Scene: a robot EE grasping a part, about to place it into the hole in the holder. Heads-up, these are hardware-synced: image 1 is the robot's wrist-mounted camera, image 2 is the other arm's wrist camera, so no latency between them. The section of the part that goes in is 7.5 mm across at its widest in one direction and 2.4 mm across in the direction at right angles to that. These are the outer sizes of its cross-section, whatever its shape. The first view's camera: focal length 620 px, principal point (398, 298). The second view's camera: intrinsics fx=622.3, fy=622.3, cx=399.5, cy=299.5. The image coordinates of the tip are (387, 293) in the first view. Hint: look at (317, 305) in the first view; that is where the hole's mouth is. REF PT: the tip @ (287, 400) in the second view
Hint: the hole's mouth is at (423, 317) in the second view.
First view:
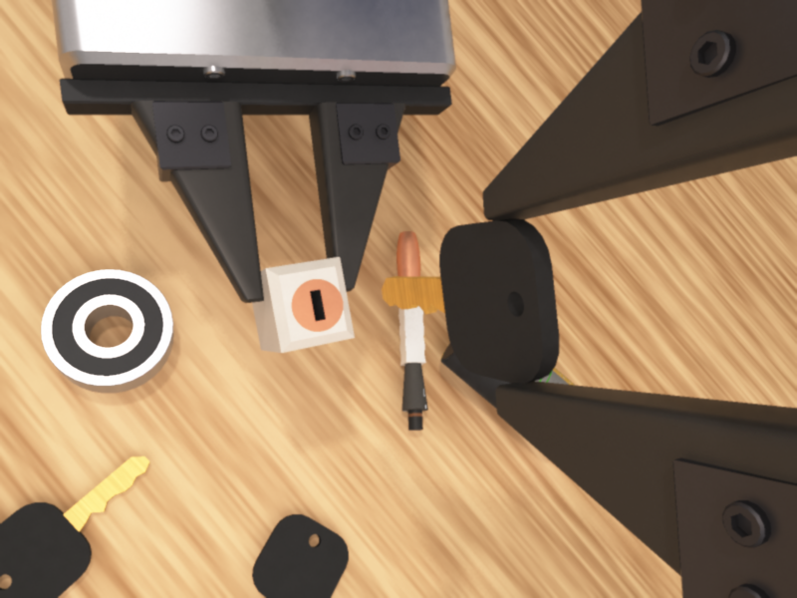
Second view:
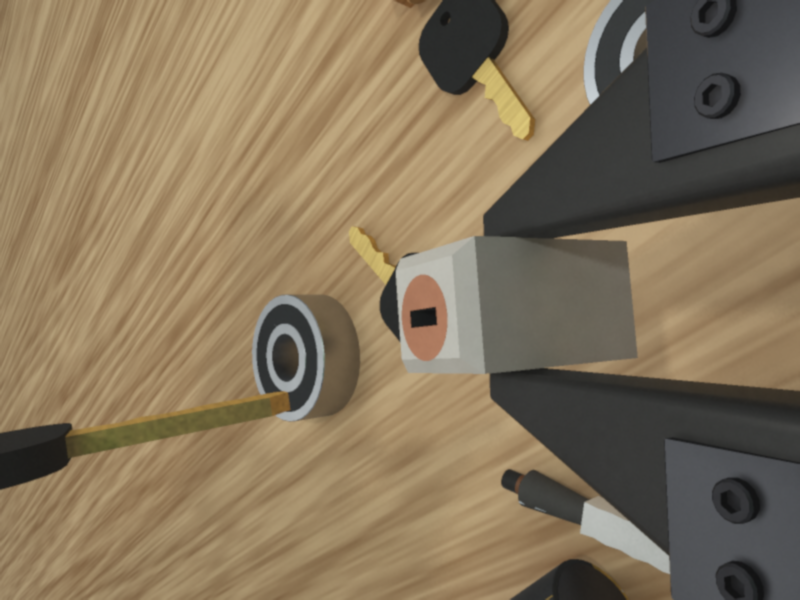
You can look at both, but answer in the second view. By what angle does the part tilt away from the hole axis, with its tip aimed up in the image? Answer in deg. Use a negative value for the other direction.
+5
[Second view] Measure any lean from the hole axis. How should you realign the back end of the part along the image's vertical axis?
Tilt it up
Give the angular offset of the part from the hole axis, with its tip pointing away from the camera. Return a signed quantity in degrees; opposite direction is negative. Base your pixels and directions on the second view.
-6
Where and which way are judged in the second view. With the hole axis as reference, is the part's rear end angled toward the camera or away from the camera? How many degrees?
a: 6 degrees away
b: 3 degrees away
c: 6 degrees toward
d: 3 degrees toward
a
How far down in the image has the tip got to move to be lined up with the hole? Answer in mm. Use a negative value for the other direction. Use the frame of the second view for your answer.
-10
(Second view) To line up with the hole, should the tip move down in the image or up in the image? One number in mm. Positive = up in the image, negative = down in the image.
+10
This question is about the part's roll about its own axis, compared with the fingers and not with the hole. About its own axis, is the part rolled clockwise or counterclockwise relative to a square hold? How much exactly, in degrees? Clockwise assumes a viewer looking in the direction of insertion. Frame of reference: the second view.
counterclockwise, 7 degrees
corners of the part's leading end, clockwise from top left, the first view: (381, 289), (391, 287), (392, 297), (382, 299)
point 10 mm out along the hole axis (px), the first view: (328, 303)
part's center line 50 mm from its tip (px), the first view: (533, 302)
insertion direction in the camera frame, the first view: [-0.37, 0.05, 0.93]
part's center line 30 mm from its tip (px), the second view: (36, 450)
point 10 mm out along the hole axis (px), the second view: (365, 320)
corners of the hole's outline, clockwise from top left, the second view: (410, 310), (436, 306), (437, 325), (411, 328)
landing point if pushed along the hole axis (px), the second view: (427, 385)
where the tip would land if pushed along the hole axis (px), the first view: (356, 298)
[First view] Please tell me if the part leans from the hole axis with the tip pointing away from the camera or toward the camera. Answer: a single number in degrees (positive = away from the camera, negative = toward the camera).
-6
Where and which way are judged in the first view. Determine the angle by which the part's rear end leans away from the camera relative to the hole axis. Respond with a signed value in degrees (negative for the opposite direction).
+6
